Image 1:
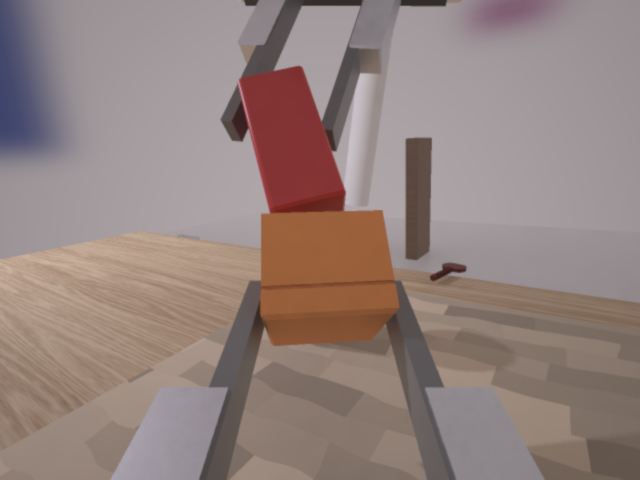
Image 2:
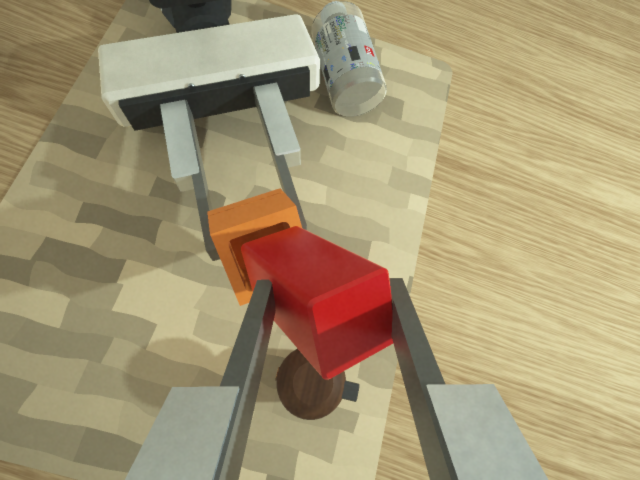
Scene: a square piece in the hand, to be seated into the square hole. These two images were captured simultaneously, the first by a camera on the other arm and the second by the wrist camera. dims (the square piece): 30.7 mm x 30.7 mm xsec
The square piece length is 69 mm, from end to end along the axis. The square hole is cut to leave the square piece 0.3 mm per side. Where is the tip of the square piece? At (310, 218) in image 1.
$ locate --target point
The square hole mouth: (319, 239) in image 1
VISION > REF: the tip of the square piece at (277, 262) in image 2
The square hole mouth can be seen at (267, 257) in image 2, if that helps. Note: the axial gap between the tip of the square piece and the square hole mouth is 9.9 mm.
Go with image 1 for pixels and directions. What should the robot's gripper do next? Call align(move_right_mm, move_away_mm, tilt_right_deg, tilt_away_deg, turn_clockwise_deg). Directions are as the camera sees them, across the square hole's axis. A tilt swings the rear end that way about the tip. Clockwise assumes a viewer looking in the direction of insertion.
align(3.3, 0.6, 11, 5, -5)
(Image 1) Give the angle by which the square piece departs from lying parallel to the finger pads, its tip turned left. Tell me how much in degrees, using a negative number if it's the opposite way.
-29
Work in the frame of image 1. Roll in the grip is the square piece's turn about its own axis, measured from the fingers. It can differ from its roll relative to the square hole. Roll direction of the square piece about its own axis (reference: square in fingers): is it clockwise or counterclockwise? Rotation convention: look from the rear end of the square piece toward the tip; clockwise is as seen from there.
counterclockwise
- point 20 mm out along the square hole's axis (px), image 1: (316, 199)
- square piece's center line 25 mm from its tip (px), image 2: (298, 279)
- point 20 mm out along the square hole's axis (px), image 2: (275, 275)
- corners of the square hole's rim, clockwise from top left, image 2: (226, 241), (287, 220), (303, 272), (247, 293)
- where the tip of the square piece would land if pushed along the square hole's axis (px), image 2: (273, 254)
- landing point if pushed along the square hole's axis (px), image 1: (311, 239)
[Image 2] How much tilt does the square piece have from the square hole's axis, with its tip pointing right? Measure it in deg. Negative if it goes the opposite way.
-12
